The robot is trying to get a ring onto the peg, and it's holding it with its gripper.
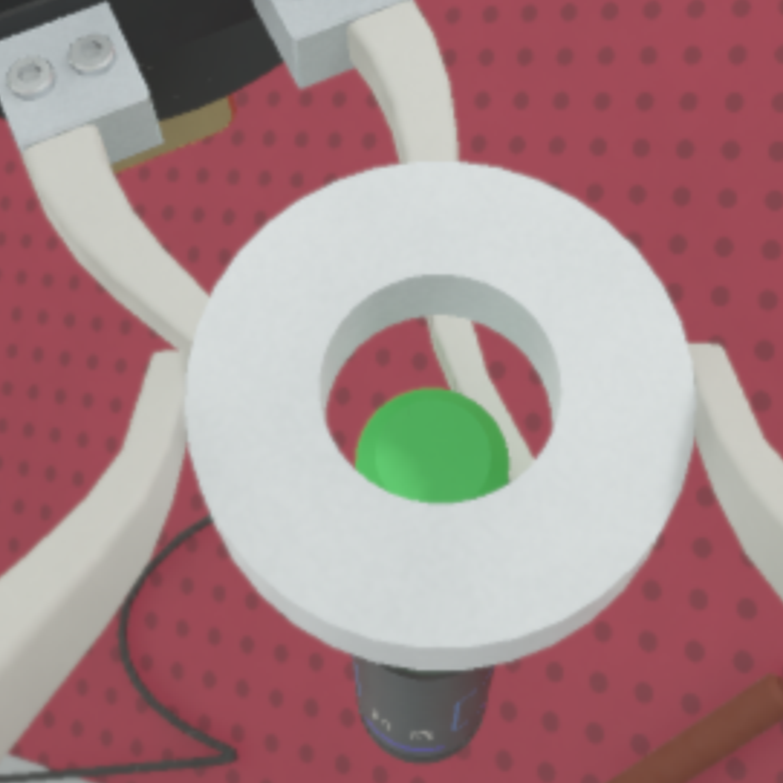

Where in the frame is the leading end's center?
(438, 421)
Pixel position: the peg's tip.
(433, 455)
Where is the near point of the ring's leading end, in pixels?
(426, 670)
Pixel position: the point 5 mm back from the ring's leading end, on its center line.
(439, 401)
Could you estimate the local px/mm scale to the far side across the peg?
9.7
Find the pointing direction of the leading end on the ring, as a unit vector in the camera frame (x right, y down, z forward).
[0.00, 0.51, 0.86]
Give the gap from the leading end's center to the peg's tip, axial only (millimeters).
15.5
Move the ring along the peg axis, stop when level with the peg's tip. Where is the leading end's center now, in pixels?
(435, 474)
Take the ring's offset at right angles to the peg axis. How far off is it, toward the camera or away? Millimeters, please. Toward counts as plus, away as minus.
+1.9 mm
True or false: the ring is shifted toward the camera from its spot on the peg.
True
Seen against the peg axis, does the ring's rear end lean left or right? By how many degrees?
0.2 degrees left
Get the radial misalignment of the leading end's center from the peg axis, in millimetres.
1.9
